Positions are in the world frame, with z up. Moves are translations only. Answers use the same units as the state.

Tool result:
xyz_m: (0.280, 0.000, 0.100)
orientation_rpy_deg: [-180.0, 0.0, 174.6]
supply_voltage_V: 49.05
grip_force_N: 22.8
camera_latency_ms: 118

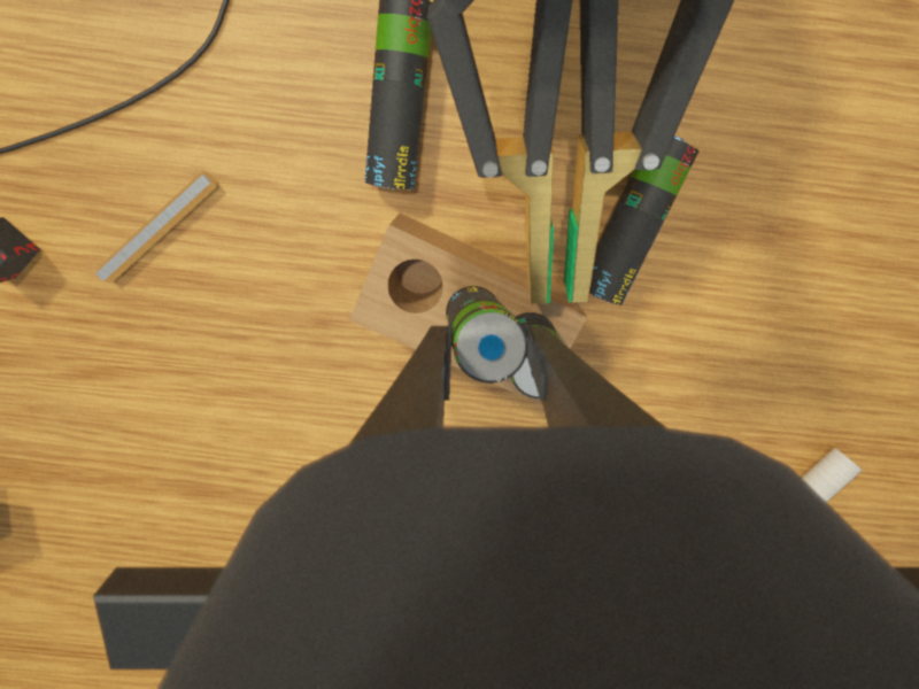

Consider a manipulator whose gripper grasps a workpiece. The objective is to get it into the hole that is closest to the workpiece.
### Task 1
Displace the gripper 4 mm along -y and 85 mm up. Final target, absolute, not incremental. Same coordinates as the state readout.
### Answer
(0.280, -0.004, 0.185)
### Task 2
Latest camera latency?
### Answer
118 ms
